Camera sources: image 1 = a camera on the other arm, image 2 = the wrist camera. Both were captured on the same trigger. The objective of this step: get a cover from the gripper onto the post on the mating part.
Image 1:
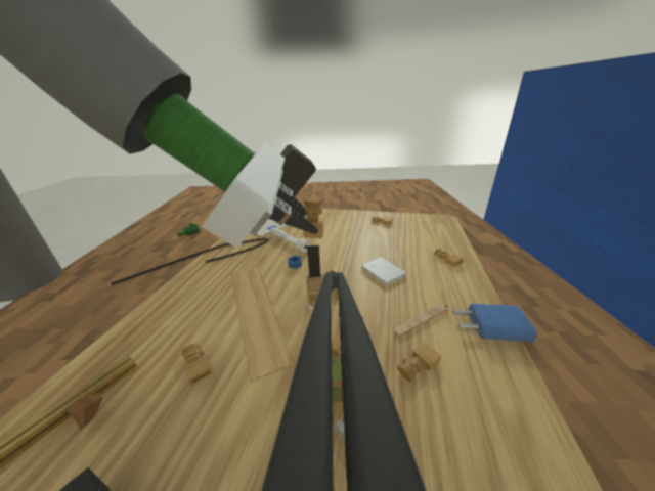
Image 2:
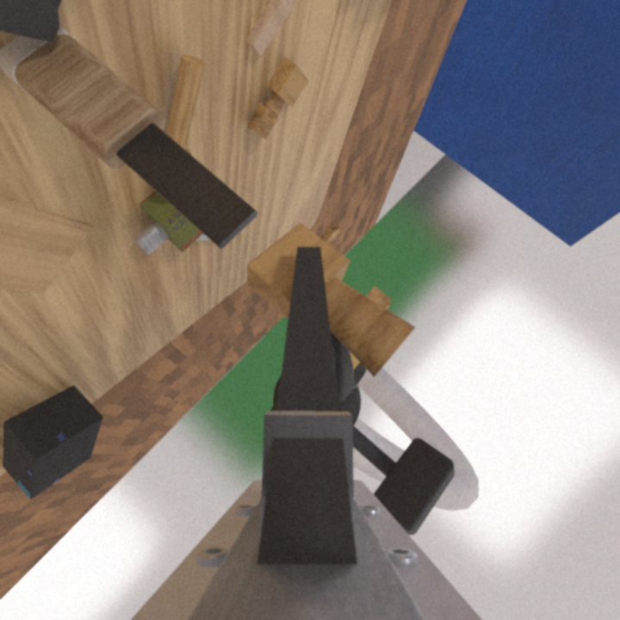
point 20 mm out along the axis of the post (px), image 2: (299, 282)

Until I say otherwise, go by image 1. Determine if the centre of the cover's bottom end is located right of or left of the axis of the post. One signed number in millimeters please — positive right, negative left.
1.5
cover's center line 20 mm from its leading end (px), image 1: (313, 217)
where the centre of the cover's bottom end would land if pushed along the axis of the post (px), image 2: (243, 226)
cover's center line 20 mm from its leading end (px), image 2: (337, 304)
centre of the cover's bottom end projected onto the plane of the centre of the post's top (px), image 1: (314, 245)
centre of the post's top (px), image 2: (238, 229)
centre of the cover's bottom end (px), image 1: (313, 236)

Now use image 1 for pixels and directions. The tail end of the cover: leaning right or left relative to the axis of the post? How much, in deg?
right, 1°

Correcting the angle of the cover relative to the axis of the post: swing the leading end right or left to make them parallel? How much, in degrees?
right, 1°

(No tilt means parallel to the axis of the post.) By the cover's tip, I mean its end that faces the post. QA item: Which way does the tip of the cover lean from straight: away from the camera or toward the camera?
The tip leans 3° toward the camera.

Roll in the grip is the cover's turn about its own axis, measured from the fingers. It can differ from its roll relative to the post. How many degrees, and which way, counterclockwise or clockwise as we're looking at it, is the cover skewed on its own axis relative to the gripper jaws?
16 degrees clockwise

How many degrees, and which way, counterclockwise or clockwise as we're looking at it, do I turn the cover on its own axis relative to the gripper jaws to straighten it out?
16 degrees counterclockwise
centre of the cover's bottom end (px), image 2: (273, 252)
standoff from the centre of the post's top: 10.3 mm

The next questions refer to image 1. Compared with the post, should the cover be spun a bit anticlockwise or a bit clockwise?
anticlockwise

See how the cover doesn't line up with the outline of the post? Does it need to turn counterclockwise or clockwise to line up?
counterclockwise
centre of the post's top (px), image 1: (313, 245)

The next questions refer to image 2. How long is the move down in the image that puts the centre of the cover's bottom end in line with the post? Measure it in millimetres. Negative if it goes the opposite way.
1.4

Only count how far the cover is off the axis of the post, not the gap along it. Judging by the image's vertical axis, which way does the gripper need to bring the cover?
Down
